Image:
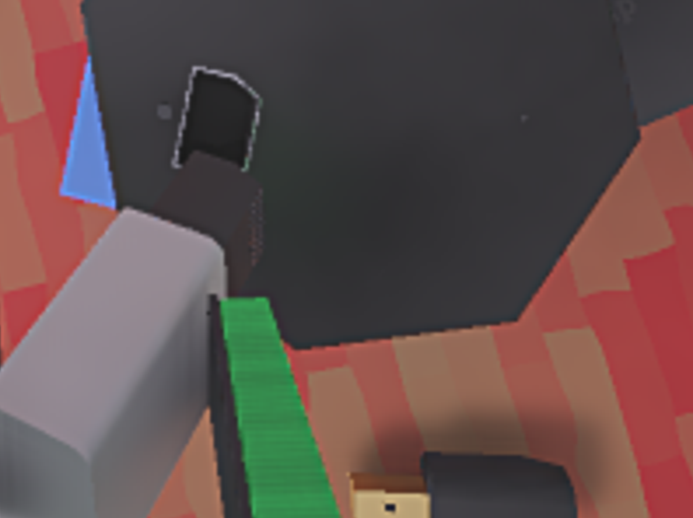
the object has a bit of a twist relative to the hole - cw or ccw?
ccw
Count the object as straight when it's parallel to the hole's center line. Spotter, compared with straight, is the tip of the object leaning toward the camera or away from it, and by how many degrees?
Toward the camera, 25°
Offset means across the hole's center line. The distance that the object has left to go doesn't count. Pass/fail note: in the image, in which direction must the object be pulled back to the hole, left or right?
Left
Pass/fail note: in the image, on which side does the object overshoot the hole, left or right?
Right
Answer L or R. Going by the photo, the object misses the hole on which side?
R
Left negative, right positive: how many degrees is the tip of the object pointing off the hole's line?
24°
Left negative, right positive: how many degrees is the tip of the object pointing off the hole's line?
24°
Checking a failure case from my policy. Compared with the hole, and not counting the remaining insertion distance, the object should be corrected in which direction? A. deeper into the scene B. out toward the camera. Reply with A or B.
B
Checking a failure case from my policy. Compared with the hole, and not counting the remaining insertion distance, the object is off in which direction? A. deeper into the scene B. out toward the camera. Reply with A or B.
A
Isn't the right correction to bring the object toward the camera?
Yes
